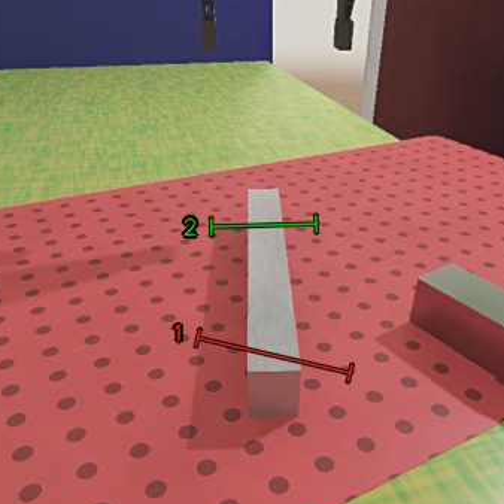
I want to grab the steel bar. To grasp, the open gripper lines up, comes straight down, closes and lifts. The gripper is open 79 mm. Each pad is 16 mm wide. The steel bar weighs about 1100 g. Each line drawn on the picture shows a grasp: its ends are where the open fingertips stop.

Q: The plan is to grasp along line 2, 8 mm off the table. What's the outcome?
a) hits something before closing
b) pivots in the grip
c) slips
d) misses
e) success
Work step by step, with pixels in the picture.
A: Open fingertips: (211, 226) and (316, 223)
Way in: clear.
The fingers overlap it by 20 mm from their tips.
Width at the pads: 23 mm
Once gripped, the pads press on it head-on.
Weight: about 1100 g
Center of mass: (267, 274), 83 mm horizontally from the middle of where it's gripped
That's more twist than the pads can resist.
Answer: b
